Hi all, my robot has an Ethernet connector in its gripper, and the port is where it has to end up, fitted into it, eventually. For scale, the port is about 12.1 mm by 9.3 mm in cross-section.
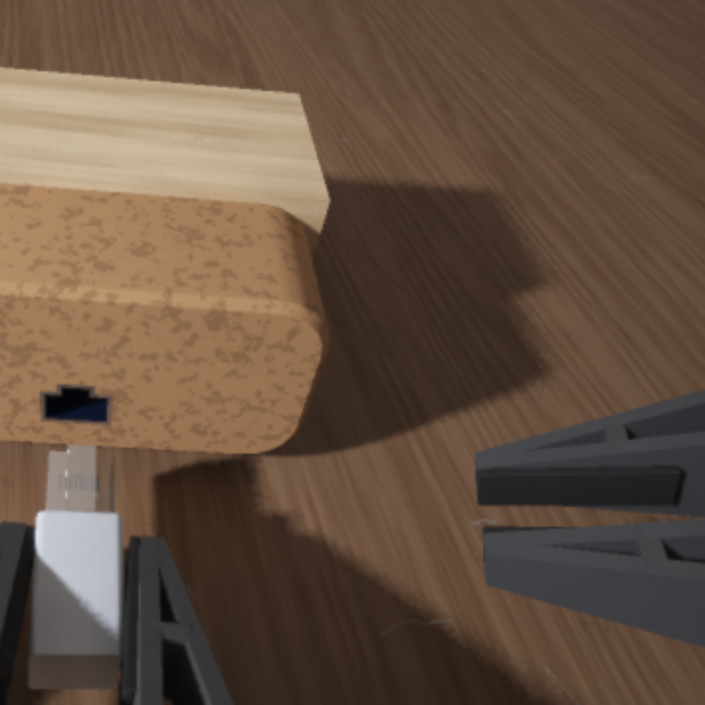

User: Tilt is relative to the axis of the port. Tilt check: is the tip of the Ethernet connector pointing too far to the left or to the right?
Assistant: left

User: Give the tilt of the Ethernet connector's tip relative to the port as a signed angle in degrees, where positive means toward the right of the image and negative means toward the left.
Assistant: -3.1°

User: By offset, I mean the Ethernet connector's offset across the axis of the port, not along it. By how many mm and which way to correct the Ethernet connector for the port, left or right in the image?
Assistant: 2 mm left

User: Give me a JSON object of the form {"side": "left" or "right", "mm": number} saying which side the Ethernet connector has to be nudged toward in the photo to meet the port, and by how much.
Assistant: {"side": "left", "mm": 2}

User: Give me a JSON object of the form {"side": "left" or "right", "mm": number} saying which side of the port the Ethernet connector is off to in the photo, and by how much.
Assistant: {"side": "right", "mm": 2}

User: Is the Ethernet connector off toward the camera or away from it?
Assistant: away

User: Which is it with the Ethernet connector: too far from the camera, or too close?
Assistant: Too far from the camera, 2 mm.

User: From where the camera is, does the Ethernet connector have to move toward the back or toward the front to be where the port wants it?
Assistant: front
